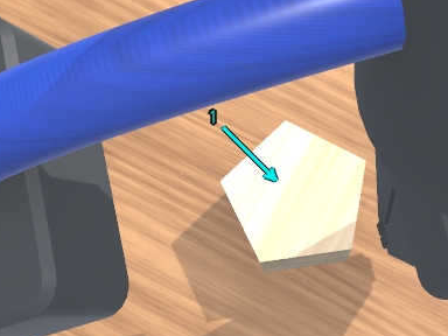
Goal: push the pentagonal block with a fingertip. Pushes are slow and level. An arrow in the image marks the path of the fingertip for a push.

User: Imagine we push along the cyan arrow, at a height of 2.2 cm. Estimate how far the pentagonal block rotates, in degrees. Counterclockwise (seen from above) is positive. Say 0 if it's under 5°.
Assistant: 0
